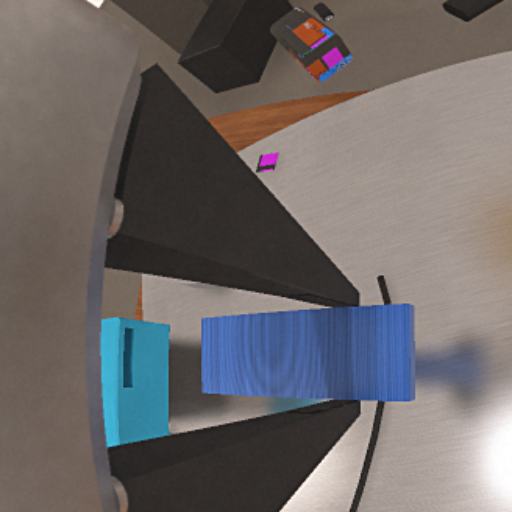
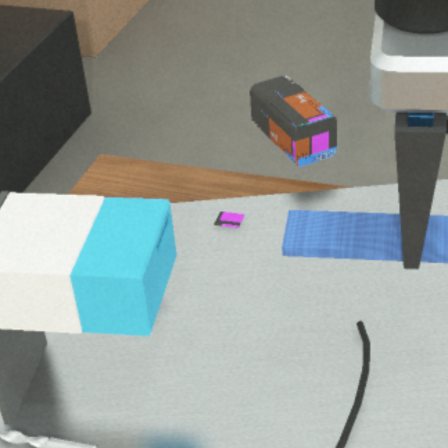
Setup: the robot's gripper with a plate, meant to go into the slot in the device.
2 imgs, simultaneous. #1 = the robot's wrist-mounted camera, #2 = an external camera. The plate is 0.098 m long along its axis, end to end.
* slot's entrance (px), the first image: (128, 357)
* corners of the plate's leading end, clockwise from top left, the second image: (288, 209), (289, 218), (282, 256), (281, 247)
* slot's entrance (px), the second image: (163, 233)
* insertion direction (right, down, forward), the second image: [-0.98, -0.06, 0.18]
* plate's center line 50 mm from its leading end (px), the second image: (372, 236)
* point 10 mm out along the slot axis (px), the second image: (180, 234)
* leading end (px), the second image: (285, 232)
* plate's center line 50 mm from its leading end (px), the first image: (294, 354)
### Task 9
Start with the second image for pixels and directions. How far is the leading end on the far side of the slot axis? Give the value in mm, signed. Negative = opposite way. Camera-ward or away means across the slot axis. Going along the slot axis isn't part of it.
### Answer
-2.4
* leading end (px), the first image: (205, 355)
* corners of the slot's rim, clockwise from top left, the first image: (124, 327), (134, 328), (132, 387), (122, 387)
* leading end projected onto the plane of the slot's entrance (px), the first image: (122, 357)
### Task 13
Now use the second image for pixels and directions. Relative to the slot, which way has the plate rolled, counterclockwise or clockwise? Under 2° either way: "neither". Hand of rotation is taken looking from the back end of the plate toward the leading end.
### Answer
counterclockwise
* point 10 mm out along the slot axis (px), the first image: (137, 357)
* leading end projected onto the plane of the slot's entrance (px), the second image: (163, 227)
